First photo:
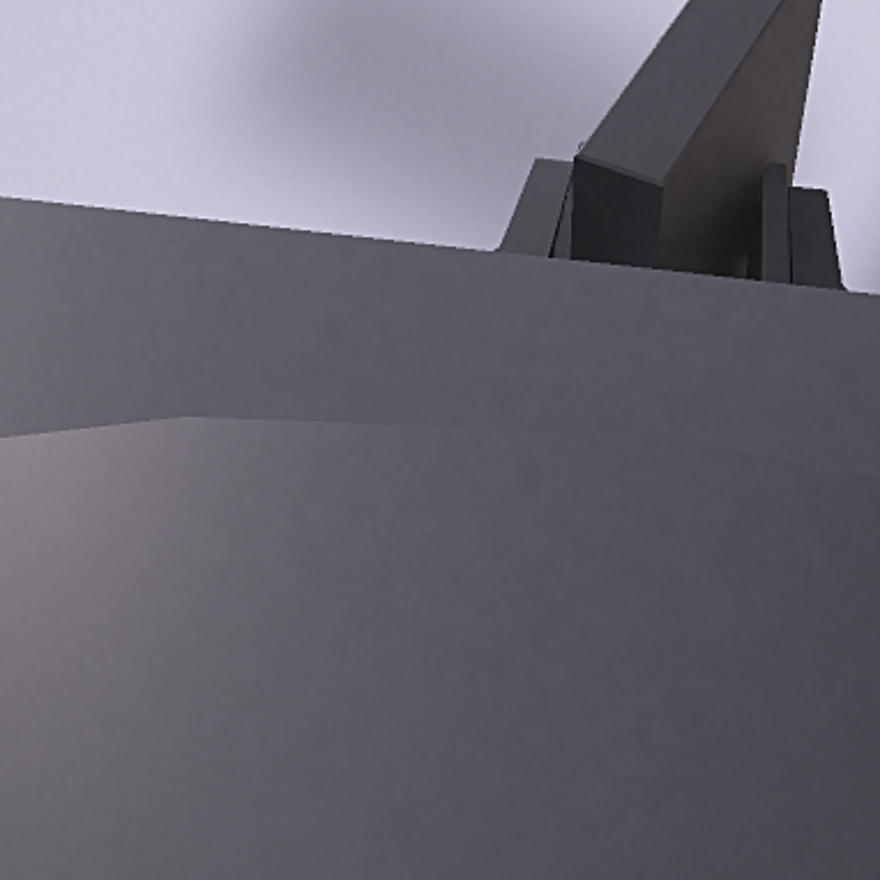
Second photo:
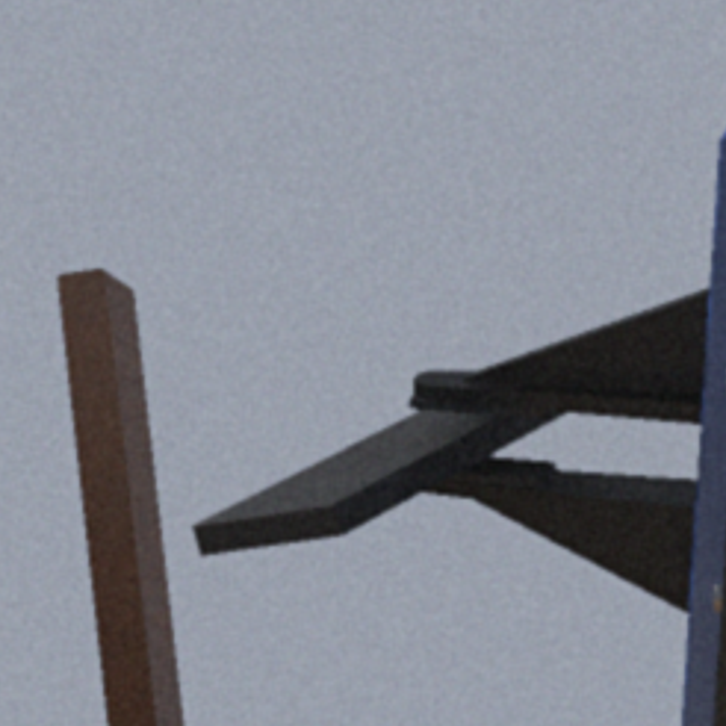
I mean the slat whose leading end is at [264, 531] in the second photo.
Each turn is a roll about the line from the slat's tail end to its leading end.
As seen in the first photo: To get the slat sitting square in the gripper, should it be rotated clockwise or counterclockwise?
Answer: Counterclockwise
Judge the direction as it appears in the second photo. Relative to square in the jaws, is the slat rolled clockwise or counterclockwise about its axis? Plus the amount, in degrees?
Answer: Counterclockwise, 19°
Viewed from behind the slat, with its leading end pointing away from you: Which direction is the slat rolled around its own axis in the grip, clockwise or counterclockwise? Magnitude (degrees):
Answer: Clockwise, 19°
